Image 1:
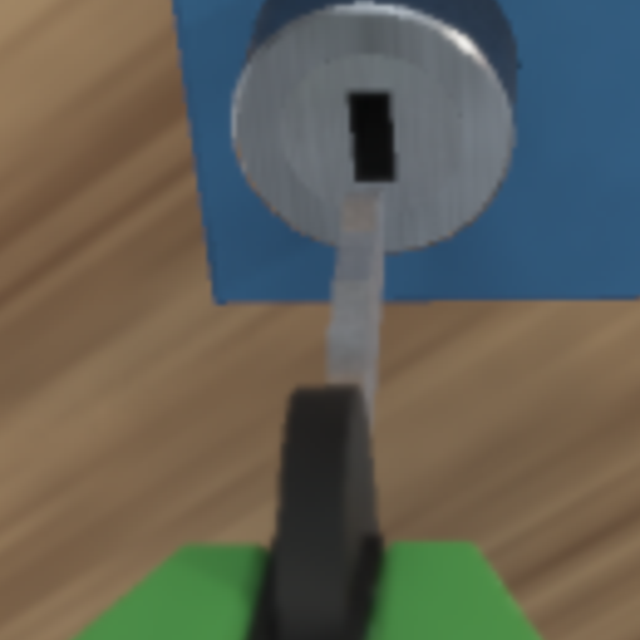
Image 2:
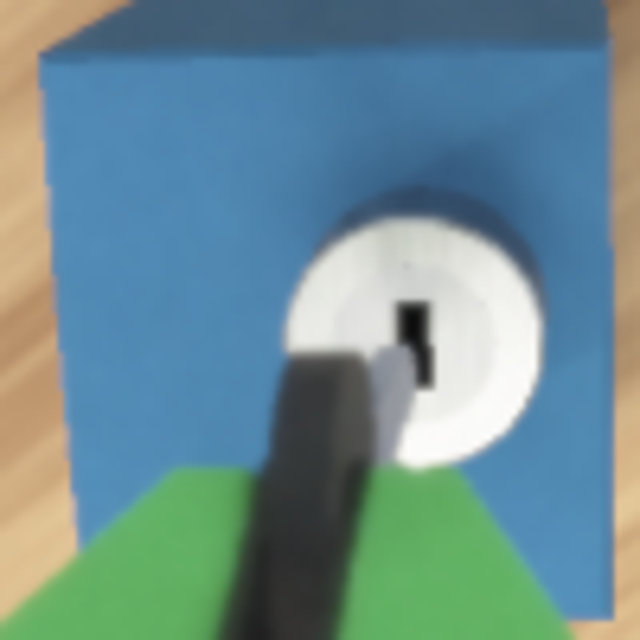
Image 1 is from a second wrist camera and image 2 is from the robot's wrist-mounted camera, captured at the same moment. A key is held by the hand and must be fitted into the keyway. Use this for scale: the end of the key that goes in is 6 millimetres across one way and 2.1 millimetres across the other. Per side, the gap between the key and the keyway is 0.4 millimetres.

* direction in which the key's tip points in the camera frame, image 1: [-0.04, -0.63, 0.77]
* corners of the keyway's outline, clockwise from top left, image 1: (347, 90), (390, 90), (397, 180), (355, 181)
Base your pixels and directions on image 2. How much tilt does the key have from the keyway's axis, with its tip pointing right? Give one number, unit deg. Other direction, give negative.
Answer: 3
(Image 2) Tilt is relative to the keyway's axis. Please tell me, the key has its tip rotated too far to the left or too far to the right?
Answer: Too far to the right.
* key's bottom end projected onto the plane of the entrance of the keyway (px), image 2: (410, 345)
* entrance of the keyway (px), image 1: (372, 136)
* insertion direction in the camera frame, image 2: [0.00, -0.27, 0.96]
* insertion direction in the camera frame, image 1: [0.00, -0.58, 0.82]
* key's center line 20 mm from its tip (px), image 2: (361, 460)
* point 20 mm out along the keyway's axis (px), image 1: (344, 300)
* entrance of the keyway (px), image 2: (413, 345)
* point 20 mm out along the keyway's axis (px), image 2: (390, 435)
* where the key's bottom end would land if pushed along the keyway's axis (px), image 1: (376, 136)
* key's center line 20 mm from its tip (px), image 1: (347, 406)
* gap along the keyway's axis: 8.7 mm
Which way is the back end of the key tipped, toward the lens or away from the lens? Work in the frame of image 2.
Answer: Toward the lens
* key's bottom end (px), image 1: (365, 202)
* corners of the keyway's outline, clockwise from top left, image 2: (392, 299), (432, 299), (435, 389), (396, 390)
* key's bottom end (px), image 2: (400, 381)
